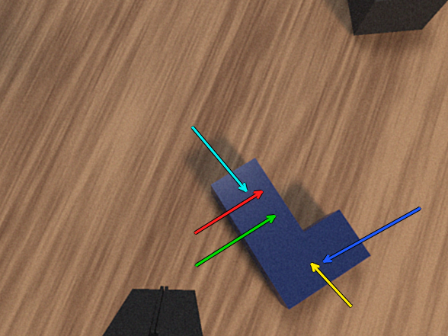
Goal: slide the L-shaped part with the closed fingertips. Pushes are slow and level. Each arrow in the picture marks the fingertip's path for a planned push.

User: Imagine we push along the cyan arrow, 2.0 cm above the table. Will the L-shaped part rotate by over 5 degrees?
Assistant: No
